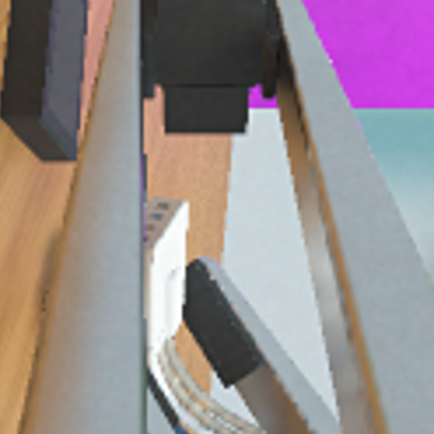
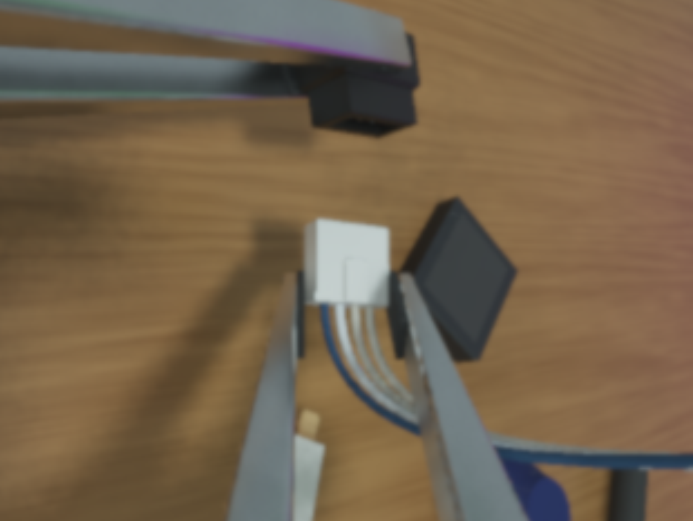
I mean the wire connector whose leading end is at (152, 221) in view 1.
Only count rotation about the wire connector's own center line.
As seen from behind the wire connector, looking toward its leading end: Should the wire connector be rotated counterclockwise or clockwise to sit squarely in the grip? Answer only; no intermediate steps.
Counterclockwise

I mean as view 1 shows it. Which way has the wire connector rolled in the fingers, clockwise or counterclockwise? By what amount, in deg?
Counterclockwise, 25°

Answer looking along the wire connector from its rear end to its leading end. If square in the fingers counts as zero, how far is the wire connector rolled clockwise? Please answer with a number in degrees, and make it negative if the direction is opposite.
25
